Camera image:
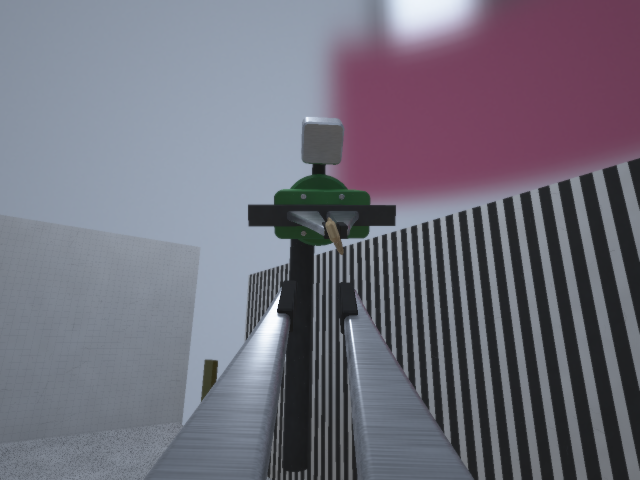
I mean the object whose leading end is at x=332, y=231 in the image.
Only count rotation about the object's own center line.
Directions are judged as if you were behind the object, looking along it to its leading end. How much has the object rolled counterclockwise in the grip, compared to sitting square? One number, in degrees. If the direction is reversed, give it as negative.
-20
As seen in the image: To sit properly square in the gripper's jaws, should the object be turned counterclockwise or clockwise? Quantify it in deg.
Clockwise, 20°
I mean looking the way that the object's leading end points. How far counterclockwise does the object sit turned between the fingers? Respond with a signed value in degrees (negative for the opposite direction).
-20
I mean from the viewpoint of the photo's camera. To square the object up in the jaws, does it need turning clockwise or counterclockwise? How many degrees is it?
Clockwise, 20°
